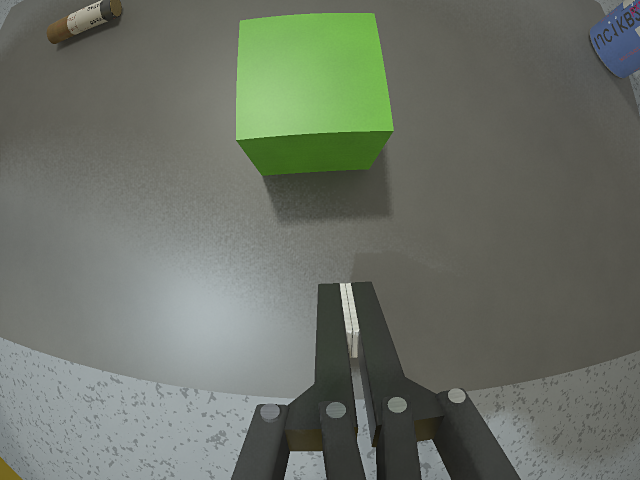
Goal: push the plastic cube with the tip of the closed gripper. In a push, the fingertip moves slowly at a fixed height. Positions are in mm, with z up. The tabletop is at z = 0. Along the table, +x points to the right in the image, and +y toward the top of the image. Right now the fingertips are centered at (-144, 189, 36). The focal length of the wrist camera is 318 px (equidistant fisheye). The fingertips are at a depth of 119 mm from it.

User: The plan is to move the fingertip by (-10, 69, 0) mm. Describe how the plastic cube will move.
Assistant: It slides along with almost no turn.

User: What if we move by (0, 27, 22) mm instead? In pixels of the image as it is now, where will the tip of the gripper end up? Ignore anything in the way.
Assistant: (350, 219)

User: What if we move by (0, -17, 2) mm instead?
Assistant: (344, 341)

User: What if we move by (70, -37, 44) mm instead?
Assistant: (557, 410)

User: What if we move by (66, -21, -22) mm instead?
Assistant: (471, 327)

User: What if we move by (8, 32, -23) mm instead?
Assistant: (358, 217)

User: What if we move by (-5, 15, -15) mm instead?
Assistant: (329, 257)
